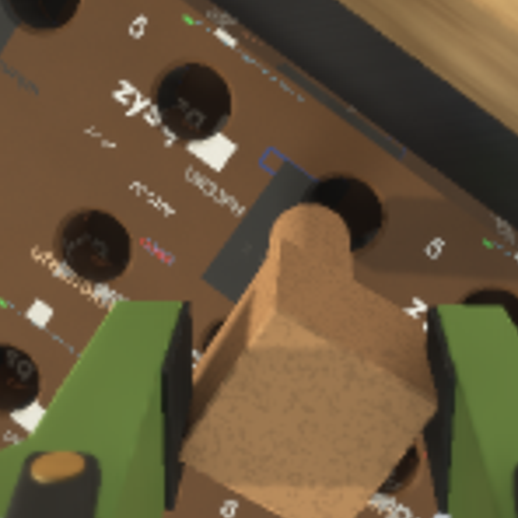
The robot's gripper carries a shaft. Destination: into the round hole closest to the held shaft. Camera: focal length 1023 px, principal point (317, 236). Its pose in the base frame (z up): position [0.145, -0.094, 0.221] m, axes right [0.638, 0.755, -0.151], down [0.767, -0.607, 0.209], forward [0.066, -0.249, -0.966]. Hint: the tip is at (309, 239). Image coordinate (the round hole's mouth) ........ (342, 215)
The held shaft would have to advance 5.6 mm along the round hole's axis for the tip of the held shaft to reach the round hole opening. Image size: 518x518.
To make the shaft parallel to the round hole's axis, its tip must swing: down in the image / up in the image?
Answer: Down
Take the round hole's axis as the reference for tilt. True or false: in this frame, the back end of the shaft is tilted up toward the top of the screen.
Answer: False
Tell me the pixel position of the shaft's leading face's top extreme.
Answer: (309, 210)
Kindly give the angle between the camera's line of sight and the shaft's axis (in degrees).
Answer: 18°
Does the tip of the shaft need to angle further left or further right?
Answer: Further right
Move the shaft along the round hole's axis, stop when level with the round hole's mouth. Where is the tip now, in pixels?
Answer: (314, 233)
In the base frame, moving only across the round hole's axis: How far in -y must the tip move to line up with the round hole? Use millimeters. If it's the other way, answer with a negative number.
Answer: -6.7
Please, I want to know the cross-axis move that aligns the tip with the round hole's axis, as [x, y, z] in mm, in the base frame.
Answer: [0.8, 6.7, 0.0]
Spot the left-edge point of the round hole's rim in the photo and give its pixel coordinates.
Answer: (304, 214)
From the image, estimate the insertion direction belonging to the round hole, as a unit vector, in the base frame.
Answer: [0.00, 0.00, -1.00]
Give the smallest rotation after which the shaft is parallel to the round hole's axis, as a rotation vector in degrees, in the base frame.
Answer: [3, -10, 0]
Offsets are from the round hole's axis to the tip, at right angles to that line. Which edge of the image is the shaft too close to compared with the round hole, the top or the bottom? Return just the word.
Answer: bottom
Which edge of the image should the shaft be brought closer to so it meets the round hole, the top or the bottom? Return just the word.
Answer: top
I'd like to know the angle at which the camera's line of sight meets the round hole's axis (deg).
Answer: 13°
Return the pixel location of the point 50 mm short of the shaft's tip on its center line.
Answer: (307, 348)
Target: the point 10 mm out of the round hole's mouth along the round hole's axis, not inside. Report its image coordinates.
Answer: (336, 225)
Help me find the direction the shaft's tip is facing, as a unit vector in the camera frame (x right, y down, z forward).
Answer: [0.00, -0.31, 0.95]
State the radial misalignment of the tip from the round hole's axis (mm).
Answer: 6.8 mm
